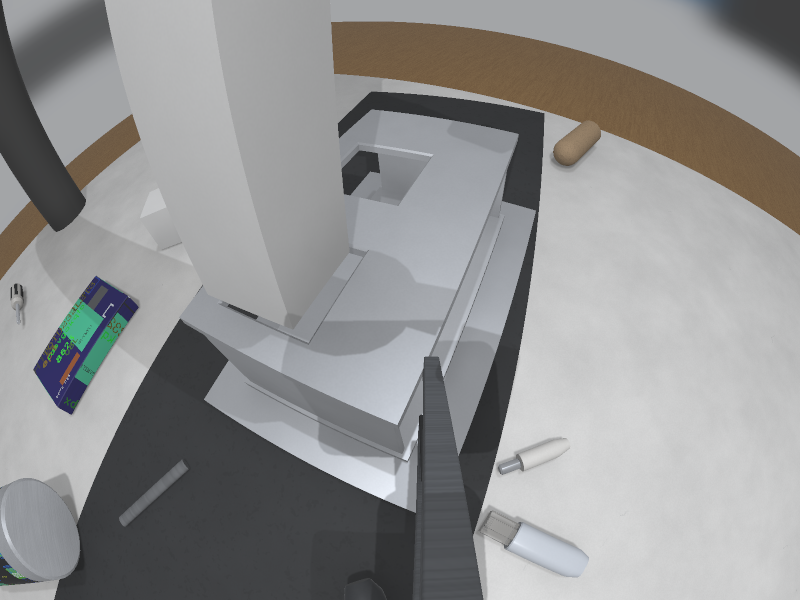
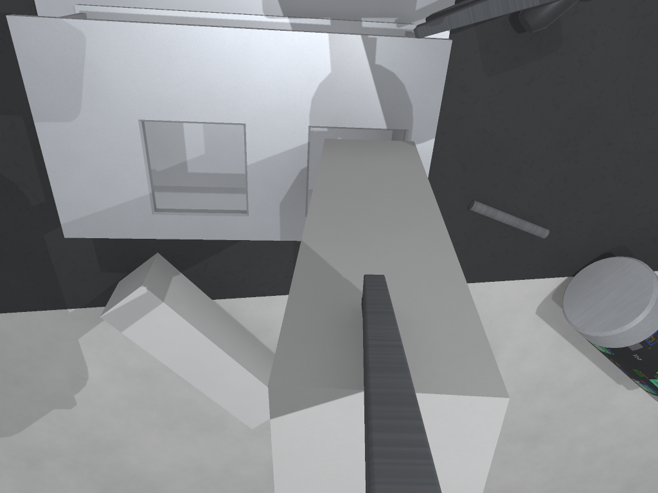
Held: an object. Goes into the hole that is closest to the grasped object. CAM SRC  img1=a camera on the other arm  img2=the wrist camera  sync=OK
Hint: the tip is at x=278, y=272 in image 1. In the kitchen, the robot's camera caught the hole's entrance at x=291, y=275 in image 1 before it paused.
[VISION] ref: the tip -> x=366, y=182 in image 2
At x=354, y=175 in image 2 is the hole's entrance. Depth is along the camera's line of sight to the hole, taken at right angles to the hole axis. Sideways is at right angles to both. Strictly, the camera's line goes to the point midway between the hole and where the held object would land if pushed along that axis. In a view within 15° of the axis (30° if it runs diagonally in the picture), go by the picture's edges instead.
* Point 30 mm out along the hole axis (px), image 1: x=265, y=218
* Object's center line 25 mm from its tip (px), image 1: x=261, y=216
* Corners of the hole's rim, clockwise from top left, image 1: x=280, y=226, x=366, y=250, x=307, y=341, x=220, y=302
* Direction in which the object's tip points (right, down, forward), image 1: [-0.01, 0.66, 0.75]
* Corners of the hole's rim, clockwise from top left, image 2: x=310, y=128, x=406, y=131, x=394, y=217, x=307, y=215
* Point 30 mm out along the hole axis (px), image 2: x=363, y=202
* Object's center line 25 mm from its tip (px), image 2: x=367, y=203
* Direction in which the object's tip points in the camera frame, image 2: [0.06, -0.48, 0.88]
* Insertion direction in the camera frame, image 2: [-0.07, -0.51, 0.86]
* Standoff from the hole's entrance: 7.3 mm
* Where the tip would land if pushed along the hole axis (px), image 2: x=364, y=176
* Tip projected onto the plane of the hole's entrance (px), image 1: x=284, y=284
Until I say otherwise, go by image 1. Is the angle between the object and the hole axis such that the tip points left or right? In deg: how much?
7° left
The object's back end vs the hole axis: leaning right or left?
Right
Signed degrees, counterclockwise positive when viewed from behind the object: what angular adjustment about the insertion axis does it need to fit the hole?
-2
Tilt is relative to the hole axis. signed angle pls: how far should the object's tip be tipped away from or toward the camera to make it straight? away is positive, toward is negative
+3°
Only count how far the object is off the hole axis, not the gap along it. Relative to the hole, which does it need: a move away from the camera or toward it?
away
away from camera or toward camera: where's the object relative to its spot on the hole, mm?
toward camera, 2.5 mm
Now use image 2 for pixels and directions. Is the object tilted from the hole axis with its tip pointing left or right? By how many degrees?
6° right
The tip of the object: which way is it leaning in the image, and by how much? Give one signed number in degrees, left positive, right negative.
-6°
